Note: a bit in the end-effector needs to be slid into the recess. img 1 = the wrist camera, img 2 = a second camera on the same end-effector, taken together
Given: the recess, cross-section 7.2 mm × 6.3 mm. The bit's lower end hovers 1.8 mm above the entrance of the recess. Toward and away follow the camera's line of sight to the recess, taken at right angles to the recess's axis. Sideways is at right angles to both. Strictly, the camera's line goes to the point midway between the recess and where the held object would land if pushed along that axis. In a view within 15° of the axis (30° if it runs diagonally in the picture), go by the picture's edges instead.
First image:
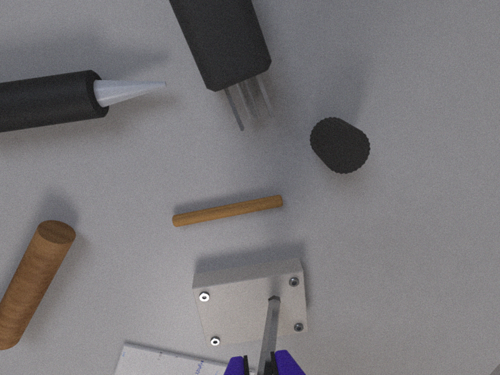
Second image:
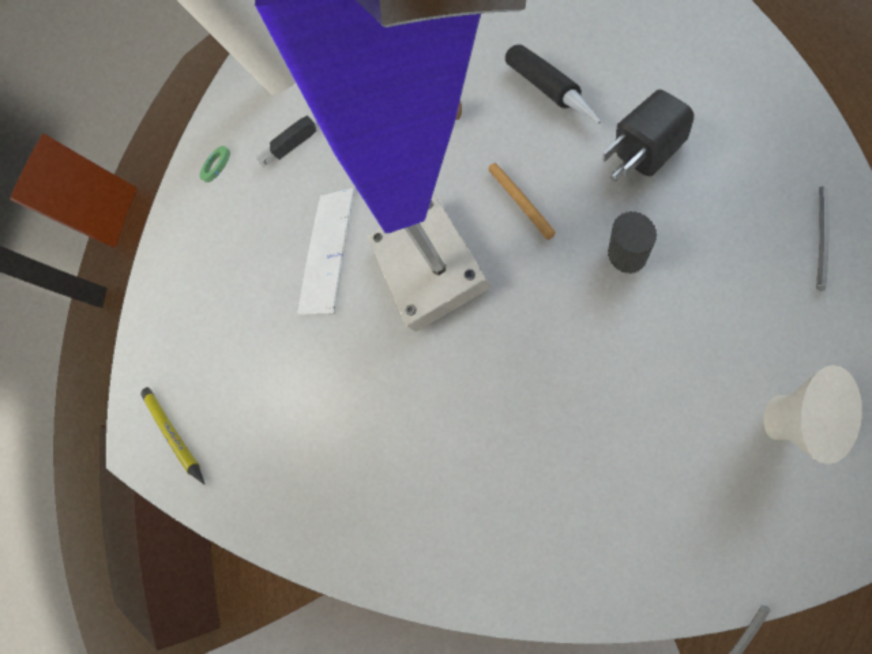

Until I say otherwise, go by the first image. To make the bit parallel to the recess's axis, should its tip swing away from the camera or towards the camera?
towards
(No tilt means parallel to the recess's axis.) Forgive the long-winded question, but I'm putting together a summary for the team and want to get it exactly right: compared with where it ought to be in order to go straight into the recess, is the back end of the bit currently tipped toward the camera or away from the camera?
Toward
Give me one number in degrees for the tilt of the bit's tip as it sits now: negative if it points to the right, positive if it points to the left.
-13°
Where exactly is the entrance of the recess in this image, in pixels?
(274, 300)
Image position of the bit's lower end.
(274, 303)
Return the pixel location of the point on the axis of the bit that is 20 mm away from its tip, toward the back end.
(270, 332)
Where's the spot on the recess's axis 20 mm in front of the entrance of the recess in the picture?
(280, 330)
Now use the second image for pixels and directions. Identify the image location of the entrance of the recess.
(439, 268)
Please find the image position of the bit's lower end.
(437, 266)
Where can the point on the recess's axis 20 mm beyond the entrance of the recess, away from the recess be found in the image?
(423, 250)
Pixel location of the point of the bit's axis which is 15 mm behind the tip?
(425, 247)
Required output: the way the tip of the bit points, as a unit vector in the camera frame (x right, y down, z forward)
[0.36, 0.45, 0.81]
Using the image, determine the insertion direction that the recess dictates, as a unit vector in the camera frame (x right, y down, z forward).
[0.34, 0.24, 0.91]
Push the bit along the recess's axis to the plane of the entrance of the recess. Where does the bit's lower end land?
(439, 268)
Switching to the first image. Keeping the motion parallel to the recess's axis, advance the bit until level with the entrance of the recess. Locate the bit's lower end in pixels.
(274, 300)
